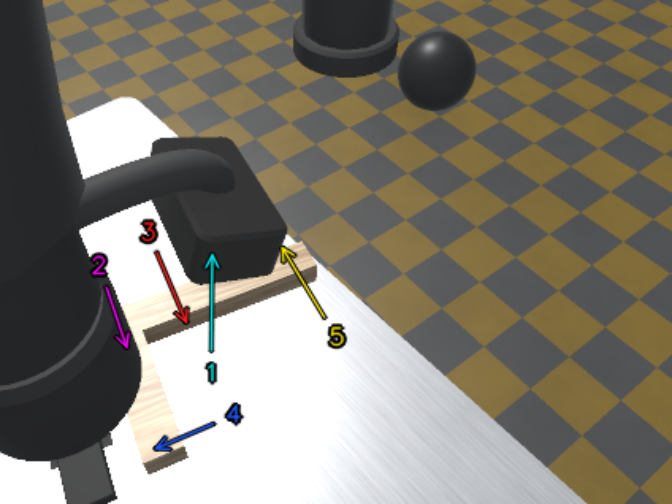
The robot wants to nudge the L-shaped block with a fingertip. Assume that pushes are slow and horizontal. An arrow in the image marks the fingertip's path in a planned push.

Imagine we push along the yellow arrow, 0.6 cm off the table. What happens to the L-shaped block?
It slides, and turns counterclockwise by about 20° (seen from above).
